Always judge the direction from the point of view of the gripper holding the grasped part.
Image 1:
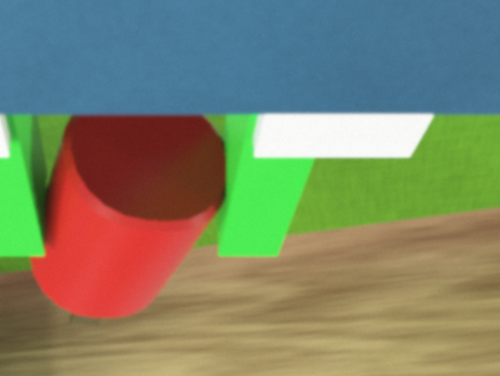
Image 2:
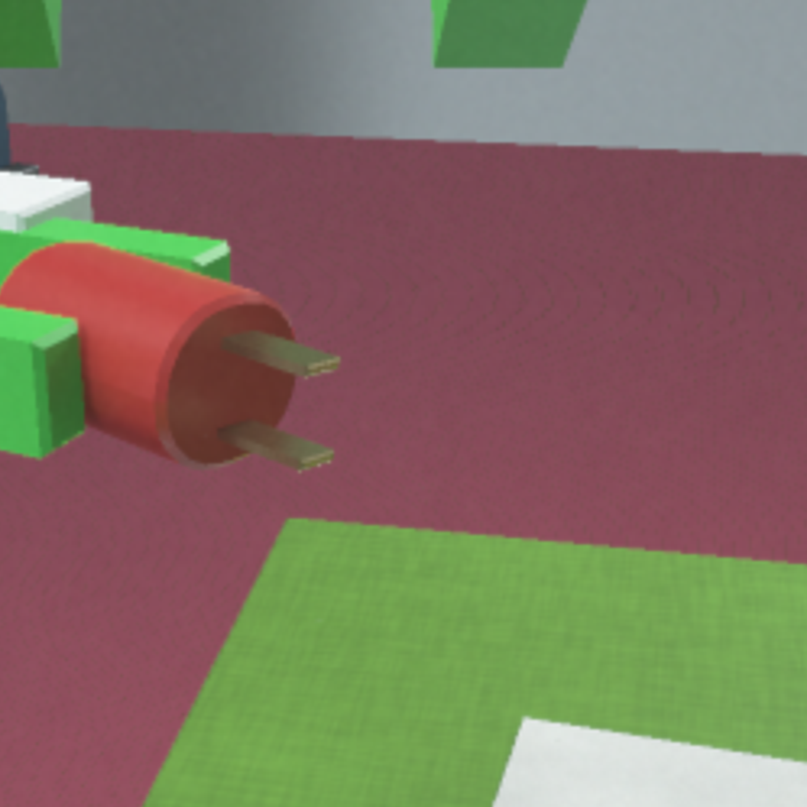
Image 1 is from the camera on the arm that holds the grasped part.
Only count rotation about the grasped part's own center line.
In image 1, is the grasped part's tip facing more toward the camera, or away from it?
away

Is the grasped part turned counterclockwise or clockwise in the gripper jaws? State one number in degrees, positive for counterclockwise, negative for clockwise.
5

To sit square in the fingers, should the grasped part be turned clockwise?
yes

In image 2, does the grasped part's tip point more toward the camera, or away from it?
toward
